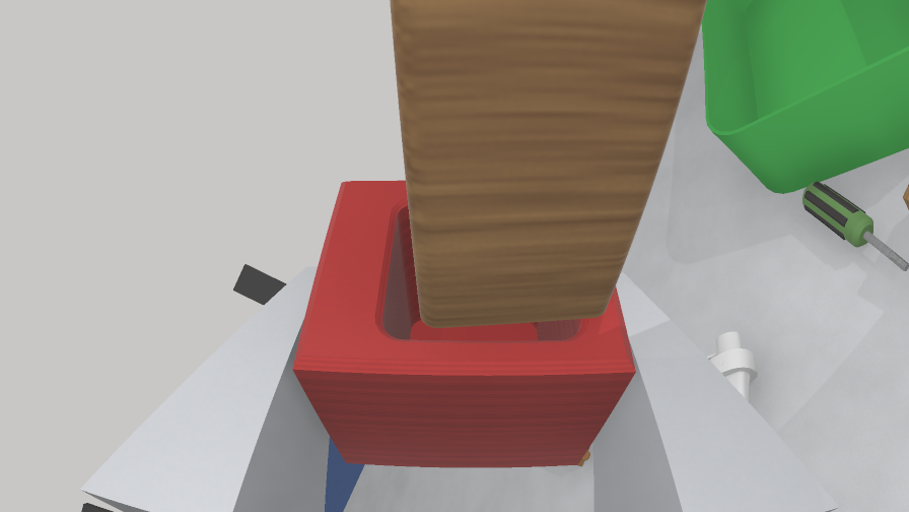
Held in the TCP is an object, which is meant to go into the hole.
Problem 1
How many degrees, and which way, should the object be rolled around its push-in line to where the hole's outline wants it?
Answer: 4° clockwise.
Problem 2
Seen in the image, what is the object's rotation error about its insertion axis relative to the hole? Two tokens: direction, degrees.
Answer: anticlockwise 4
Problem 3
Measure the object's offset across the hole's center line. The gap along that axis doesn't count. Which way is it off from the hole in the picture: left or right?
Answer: Right
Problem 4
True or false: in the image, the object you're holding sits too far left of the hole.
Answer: False
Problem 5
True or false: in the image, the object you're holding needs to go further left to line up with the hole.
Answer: True
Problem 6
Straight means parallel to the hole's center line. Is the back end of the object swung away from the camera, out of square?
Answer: No
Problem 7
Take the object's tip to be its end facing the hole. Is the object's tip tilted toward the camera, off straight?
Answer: No.
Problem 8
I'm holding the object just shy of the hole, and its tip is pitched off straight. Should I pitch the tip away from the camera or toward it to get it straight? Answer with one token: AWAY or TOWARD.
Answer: TOWARD
